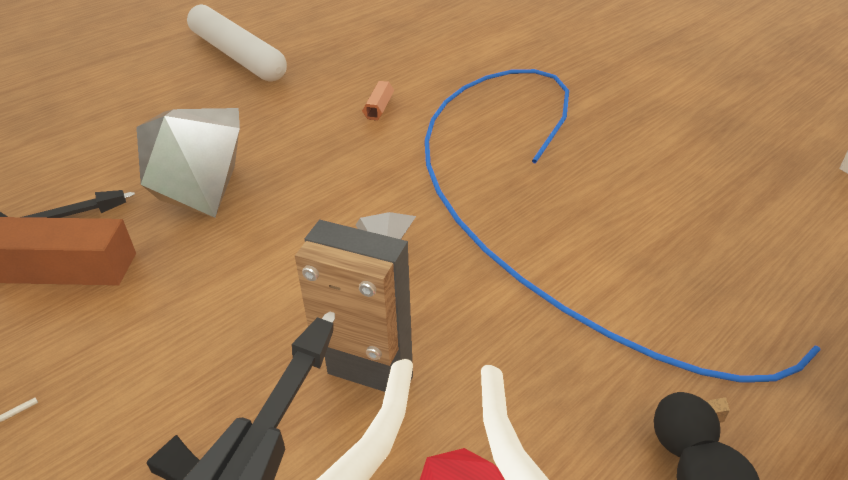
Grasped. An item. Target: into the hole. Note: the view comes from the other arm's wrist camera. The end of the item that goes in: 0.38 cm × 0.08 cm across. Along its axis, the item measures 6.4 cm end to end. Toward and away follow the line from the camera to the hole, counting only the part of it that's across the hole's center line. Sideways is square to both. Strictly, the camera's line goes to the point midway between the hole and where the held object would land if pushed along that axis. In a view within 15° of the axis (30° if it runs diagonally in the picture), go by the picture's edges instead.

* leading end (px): (332, 312)
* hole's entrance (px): (334, 287)
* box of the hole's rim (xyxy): [328, 284, 340, 290]
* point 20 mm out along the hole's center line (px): (305, 330)
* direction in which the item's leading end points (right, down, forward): [0.34, -0.65, 0.68]
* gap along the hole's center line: 10 mm
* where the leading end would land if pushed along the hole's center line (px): (345, 292)
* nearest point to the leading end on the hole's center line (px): (321, 307)
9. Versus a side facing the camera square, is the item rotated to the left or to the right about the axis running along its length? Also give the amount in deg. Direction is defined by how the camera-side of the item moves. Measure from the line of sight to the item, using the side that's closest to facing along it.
Unclear from this view: somewhere between 48° left and 14° left. A closer look or another angle would help.
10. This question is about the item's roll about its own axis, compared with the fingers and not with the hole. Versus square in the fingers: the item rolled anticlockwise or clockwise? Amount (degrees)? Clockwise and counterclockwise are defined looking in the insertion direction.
Unclear from this view: somewhere between 25° clockwise and 9° anticlockwise. I'd look again from closer, or from another side.
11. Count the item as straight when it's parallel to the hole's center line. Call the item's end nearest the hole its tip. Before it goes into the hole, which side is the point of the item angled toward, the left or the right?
It's angled toward the left.
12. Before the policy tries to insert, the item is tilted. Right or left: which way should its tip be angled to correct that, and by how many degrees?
Right, 2 degrees
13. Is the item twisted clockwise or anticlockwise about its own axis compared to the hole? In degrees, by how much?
Unclear from this view: somewhere between 29° clockwise and 6° anticlockwise. I'd look again from closer, or from another side.
